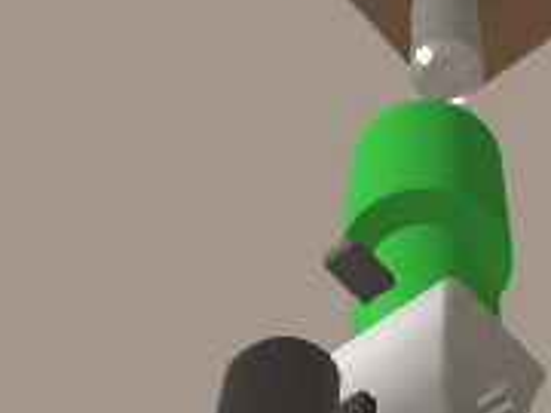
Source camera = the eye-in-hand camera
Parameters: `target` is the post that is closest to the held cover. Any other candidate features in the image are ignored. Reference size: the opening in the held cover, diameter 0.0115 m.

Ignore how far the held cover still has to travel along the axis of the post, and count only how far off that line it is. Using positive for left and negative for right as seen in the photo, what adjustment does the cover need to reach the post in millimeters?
-3.1 mm
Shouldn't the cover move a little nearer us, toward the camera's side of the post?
Yes
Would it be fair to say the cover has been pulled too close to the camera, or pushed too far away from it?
pushed
